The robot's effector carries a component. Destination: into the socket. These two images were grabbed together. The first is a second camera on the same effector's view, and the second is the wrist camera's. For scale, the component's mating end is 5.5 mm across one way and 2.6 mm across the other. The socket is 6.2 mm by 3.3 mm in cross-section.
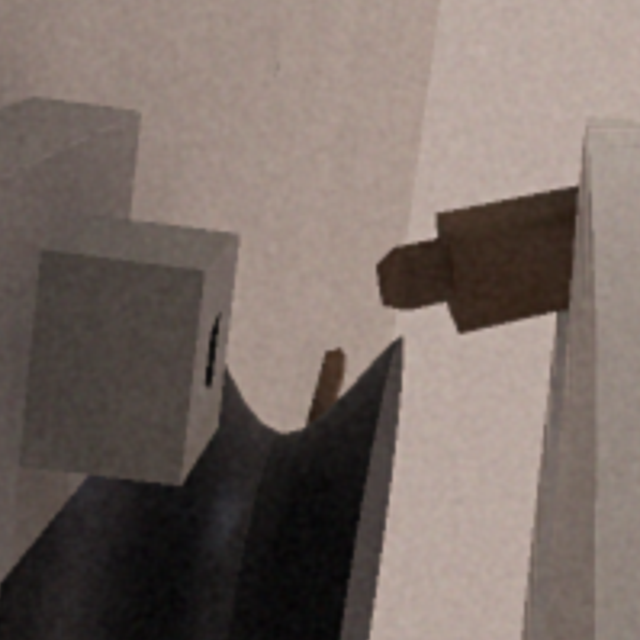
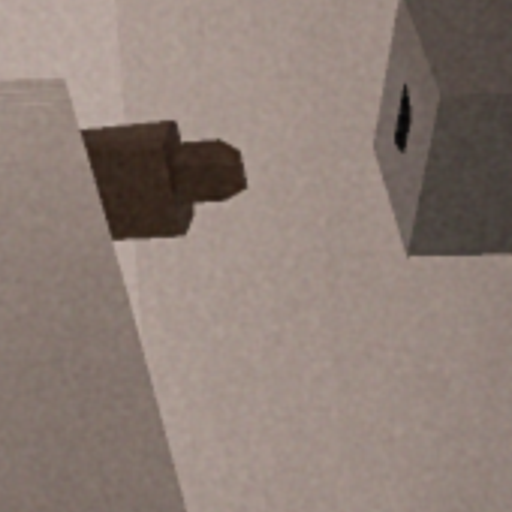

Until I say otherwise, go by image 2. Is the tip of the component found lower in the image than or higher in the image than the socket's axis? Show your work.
Tip at [242, 172], socket at [403, 122]
Gap along the axis ≈ 12.1 mm
Pushed straight in, it lands at [387, 170]
Its miss has a component of 46.8 px down in the image
Scale that way ≈ 12.34 px/mm
Offset = 46.8 / 12.34 = 3.8 mm
=> lower
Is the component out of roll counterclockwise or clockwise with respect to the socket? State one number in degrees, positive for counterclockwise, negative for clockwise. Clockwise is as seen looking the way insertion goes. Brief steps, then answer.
Across its tip, its midline runs from [238, 153] to [246, 191]
Matched to the socket, that would run from [238, 157] to [247, 188]
So it's rolled about 15° counterclockwise
=> 15
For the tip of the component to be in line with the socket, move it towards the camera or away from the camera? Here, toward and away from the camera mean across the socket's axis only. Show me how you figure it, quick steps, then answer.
Image 2: tip at [242, 172], socket at [403, 122]
Image 1: tip at [380, 288], socket at [211, 353]
Let g be the gap along the axis, d the offset away from image 2's camera, and s the offset downward in image 2
s ≈ 3.8 mm
In image 2 it looks 13.0 mm out along the axis: 0.97 g + 0.25 d = 13.0
In image 1 it looks -6.6 mm across the axis (down is positive): -0.85 d - 0.53 s = -6.6
Solving: g = 12.0 mm, d = 5.4 mm
=> towards
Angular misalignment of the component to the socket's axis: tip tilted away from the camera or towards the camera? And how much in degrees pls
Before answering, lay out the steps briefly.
If it were straight, the component would be seen about 81° from end-on
It's seen about 103° from end-on
Its rear end leans 103 - 81 = 22° away from the camera, so its tip points towards the camera
=> towards, 22°
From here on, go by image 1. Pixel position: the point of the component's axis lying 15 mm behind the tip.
[563, 248]
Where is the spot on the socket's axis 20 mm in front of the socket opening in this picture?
[469, 385]
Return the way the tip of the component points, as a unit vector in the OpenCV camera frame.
[-0.95, 0.19, -0.26]
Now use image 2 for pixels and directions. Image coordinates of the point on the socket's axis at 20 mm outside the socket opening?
[151, 127]
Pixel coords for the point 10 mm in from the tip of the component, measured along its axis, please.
[127, 182]
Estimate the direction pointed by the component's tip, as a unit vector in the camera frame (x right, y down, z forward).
[0.93, -0.10, -0.35]
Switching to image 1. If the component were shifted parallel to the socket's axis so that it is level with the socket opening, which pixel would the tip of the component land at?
[225, 268]
